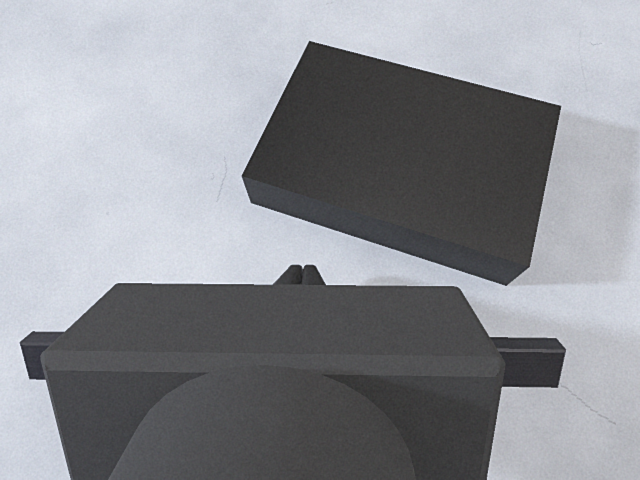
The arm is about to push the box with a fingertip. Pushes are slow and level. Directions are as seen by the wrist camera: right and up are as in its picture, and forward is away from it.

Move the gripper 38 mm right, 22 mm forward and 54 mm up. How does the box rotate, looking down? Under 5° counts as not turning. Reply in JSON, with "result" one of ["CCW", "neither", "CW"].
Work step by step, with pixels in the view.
The push goes from (303, 273) to (398, 136).
In the view, it goes mostly up.
The center of mass is at (401, 155).
The push's line passes left of the center of mass.
Pushing up, left of the center of mass, turns it clockwise.
Answer: {"result": "CW"}

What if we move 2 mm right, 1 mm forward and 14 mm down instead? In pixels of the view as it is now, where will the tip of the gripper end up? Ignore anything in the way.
(309, 311)

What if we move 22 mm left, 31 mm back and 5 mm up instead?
(223, 263)

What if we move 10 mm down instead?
(303, 302)
